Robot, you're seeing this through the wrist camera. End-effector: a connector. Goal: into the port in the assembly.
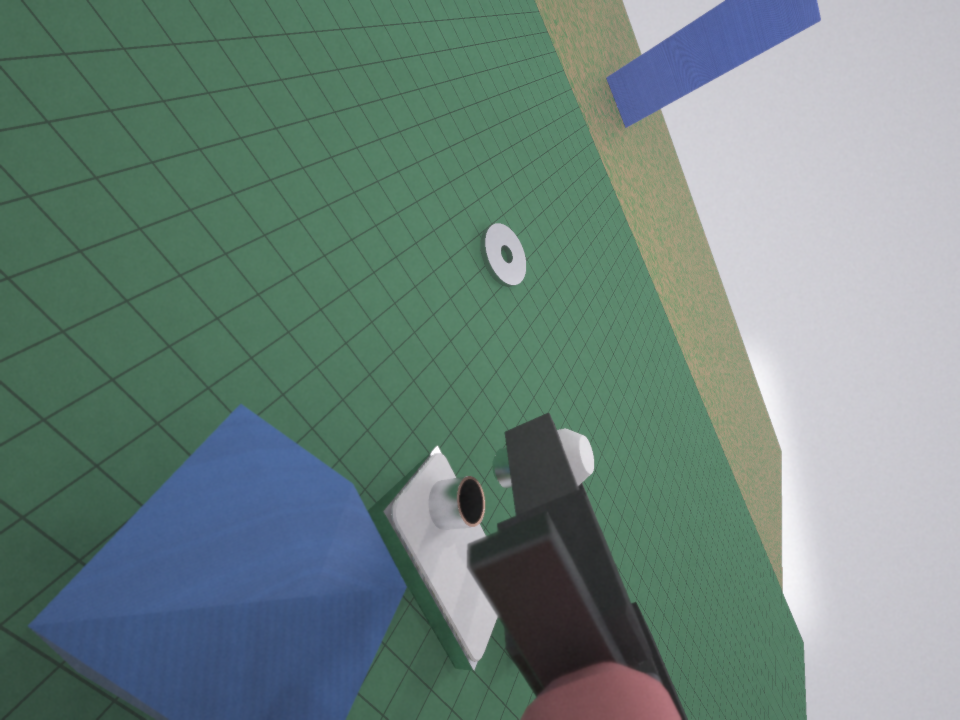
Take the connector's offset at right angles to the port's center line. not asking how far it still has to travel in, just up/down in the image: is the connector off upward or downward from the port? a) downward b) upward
b
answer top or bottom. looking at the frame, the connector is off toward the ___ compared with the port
top
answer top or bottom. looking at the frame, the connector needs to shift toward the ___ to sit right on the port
bottom
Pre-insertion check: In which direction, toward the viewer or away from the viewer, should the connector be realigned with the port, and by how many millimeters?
Toward the viewer, 15 mm
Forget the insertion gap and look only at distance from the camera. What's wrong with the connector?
Too far from the camera.
